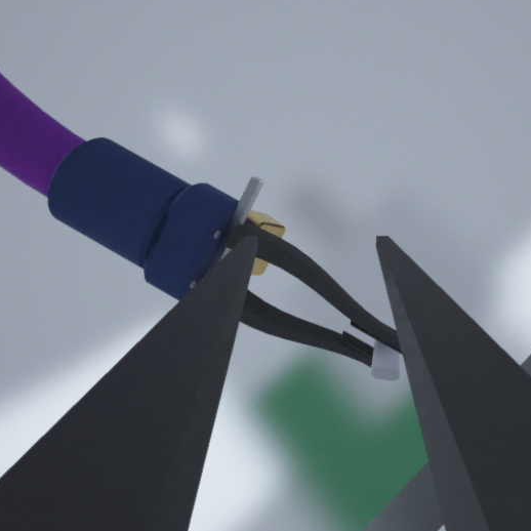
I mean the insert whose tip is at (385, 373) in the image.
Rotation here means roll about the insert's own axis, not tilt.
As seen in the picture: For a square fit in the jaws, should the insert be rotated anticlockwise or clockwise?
Clockwise
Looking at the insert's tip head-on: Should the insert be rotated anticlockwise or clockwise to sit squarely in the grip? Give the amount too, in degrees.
Clockwise, 24.4°
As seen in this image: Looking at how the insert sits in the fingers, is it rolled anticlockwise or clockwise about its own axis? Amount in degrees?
Anticlockwise, 24.4°
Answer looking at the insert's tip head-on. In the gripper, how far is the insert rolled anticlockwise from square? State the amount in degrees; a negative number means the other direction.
24.4
